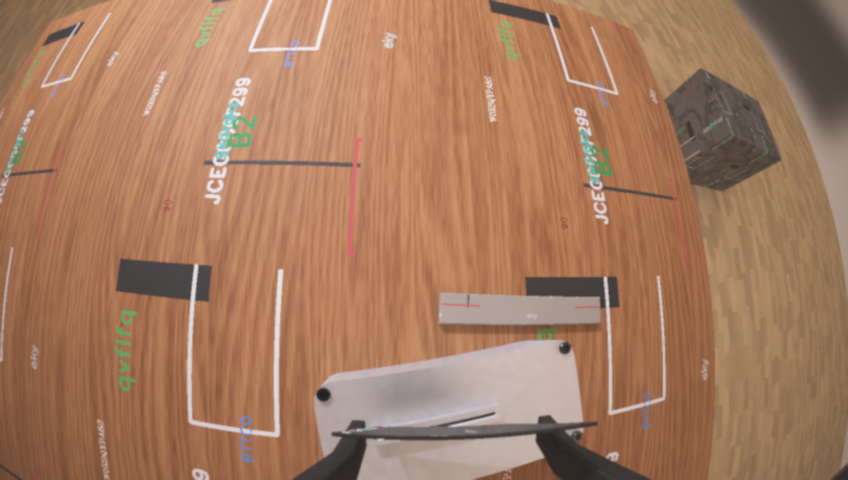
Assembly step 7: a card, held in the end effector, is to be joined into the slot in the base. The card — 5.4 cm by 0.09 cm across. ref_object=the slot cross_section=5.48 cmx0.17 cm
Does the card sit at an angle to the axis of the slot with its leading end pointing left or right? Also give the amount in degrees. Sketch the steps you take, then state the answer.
Leading end at [445, 427]
50 mm back along its center line: [455, 431]
If it were straight, that would be at [481, 465]
The difference has a component of 25.6 px left
At about 3.33 px/mm, that's 25.6 / 3.33 = 7.7 mm
Its rear end leans asin(7.7 / 50) = 9° that way, so its leading end points right
So: right, 9 degrees
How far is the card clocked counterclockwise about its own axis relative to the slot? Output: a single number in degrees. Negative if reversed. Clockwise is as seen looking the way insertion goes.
-10
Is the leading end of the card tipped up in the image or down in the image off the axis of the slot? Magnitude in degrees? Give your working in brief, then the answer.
Leading end at [445, 427]
50 mm back along its center line: [455, 431]
If it were straight, that would be at [481, 465]
The difference has a component of 35.0 px up in the image
At about 3.1 px/mm, that's 35.0 / 3.1 = 11.3 mm
Its rear end leans asin(11.3 / 50) = 13° that way, so its leading end points down in the image
So: down, 13 degrees
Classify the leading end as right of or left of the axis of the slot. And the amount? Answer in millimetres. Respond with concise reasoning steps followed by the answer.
Leading end at [445, 427], slot at [439, 426]
Gap along the axis ≈ 10.5 mm
Pushed straight in, it lands at [440, 422]
Its miss has a component of 0.9 px right
Scale that way ≈ 2.18 px/mm
Offset = 0.9 / 2.18 = 0.4 mm
So: right, 0.4 mm
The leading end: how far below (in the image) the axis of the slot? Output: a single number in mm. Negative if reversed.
-2.2
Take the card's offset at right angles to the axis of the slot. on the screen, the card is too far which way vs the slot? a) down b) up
b
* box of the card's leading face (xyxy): [384, 423, 504, 428]
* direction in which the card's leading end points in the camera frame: [0.00, 0.48, 0.88]
